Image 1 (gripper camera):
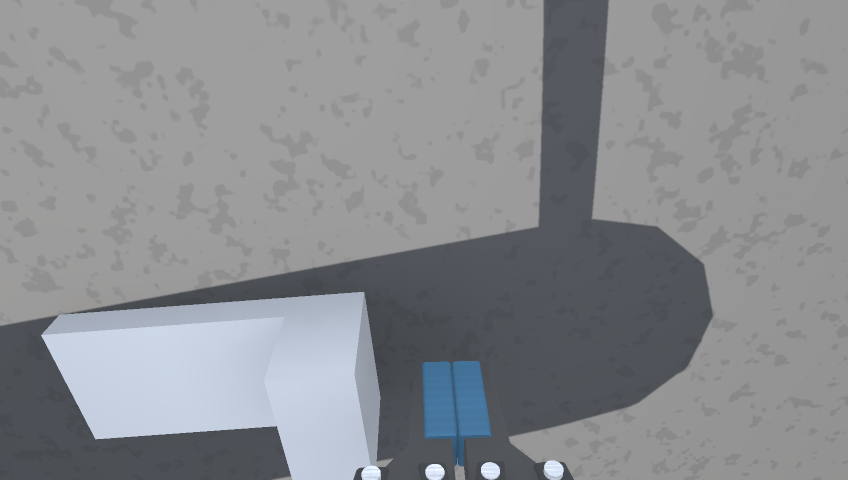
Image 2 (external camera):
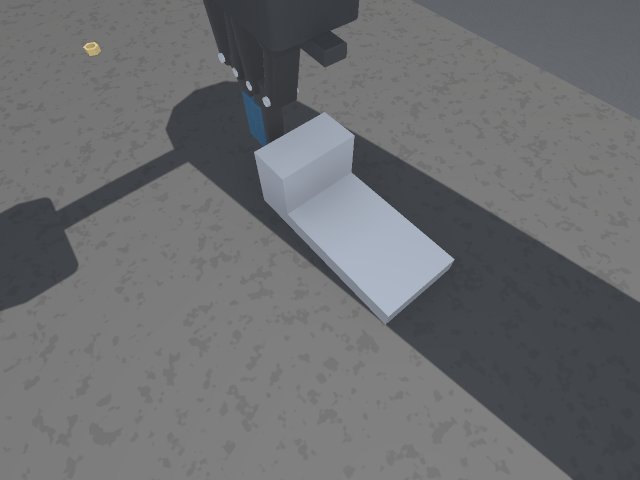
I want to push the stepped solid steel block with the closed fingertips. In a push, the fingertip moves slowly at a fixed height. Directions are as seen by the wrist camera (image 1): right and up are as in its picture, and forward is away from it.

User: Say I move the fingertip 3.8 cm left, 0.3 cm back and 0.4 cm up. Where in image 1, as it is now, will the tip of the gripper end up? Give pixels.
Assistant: [323, 365]

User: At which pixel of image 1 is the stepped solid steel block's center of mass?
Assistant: [263, 381]

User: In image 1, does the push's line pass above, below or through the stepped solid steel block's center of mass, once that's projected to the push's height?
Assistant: Above it

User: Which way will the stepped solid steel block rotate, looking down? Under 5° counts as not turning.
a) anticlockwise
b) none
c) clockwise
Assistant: a
